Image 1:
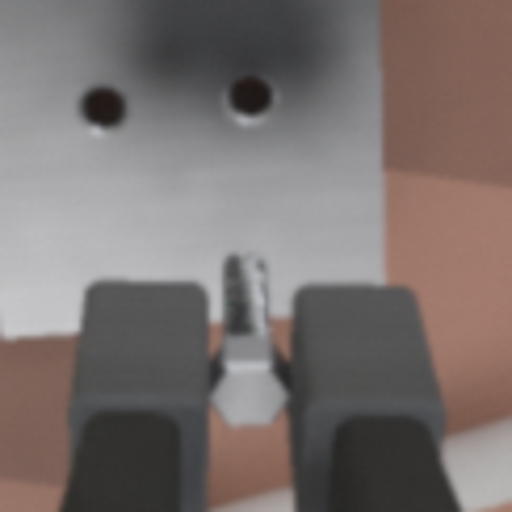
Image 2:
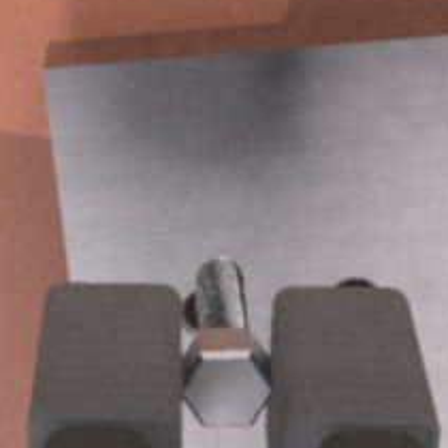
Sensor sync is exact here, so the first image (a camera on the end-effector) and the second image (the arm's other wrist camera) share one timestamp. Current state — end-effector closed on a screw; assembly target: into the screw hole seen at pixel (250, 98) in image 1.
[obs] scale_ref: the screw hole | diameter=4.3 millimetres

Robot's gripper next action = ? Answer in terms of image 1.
Shift the screw 2 mm right and 10 mm to the near side. Then slide it straight in.

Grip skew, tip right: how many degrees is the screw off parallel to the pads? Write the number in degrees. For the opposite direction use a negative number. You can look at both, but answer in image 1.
0
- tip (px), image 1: (243, 267)
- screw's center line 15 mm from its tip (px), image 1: (248, 368)
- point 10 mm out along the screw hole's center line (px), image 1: (254, 148)
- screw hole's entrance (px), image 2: (206, 314)
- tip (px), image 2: (219, 277)
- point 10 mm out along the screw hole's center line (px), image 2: (207, 368)
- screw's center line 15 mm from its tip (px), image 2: (225, 366)
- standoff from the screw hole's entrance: 13 mm
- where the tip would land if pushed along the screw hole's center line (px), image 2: (216, 212)
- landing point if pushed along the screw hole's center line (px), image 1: (240, 195)
